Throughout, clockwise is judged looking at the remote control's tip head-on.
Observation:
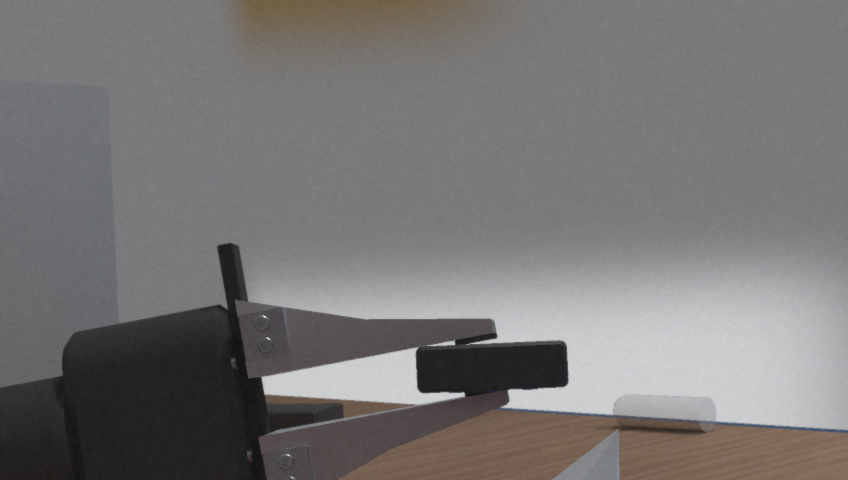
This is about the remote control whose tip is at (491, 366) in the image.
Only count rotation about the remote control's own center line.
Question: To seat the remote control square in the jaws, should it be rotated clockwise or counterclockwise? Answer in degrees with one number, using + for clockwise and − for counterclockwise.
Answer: -8.0

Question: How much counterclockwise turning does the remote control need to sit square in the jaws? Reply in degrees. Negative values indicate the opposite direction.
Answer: 8.0
